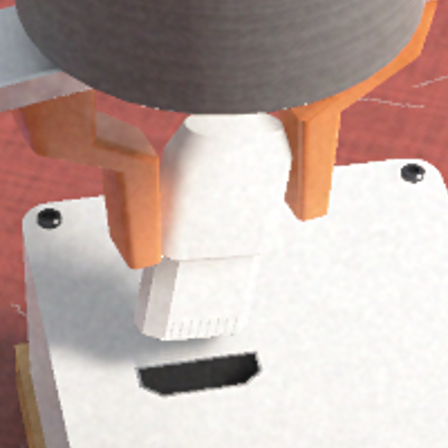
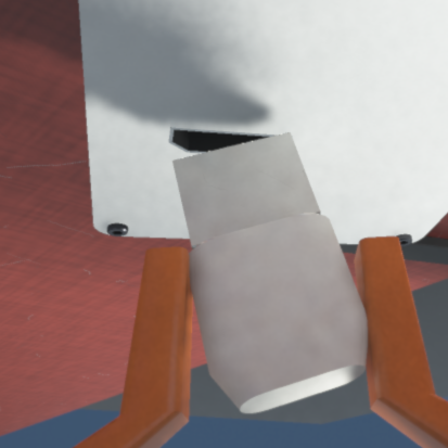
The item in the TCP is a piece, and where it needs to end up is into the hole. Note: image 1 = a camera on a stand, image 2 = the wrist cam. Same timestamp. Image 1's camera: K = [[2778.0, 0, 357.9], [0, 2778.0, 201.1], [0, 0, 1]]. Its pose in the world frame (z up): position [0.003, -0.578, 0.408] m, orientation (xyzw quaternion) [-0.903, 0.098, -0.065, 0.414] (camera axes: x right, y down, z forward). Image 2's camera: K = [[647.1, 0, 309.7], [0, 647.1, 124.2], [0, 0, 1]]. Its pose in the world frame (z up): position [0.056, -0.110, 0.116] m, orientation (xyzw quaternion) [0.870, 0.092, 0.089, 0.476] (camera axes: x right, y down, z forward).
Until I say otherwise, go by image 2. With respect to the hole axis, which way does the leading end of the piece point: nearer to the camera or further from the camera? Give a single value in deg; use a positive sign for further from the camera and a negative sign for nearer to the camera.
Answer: 8
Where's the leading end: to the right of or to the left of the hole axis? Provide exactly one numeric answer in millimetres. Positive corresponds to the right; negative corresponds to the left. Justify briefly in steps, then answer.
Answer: Leading end at [233, 157], hole at [229, 143]
Gap along the axis ≈ 6.4 mm
Pushed straight in, it lands at [233, 127]
Its miss has a component of 3.9 px to the right
Scale that way ≈ 5.31 px/mm
Offset = 3.9 / 5.31 = 0.7 mm
Final answer: 0.7
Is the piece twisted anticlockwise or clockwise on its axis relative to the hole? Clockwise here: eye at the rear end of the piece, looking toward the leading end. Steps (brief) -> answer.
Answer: Across its leading end, its midline runs from [175, 171] to [290, 143]
Matched to the hole, that would run from [174, 163] to [289, 150]
So it's rolled about 12° anticlockwise
Final answer: anticlockwise
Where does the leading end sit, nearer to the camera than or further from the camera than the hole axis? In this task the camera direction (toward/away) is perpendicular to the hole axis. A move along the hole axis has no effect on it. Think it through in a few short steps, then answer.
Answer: Image 2: leading end at [233, 157], hole at [229, 143]
Image 1: leading end at [193, 327], hole at [200, 375]
Let g be the gap along the axis, d the offset away from image 2's camera, and s the offset to the right in image 2
s ≈ 0.7 mm
In image 2 it looks 2.4 mm out along the axis: 0.86 g + 0.51 d = 2.4
In image 1 it looks 8.7 mm out along the axis: 0.72 g - 0.66 d + 0.23 s = 8.7
Solving: g = 6.4 mm, d = -6.0 mm
Final answer: nearer
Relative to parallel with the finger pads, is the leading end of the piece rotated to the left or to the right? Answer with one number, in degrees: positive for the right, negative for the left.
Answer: -14
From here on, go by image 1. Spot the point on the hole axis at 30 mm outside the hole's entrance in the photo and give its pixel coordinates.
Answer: [200, 253]
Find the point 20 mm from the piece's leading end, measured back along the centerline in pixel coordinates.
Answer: [212, 234]
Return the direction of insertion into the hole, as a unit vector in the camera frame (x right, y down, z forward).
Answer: [-0.04, 0.76, 0.65]
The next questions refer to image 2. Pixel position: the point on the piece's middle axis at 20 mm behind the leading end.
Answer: [262, 251]
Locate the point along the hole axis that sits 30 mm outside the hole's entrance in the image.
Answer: [229, 296]
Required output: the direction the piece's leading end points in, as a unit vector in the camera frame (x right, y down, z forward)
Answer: [-0.30, -0.74, 0.60]
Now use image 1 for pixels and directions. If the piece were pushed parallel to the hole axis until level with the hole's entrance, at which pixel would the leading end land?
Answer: [193, 353]
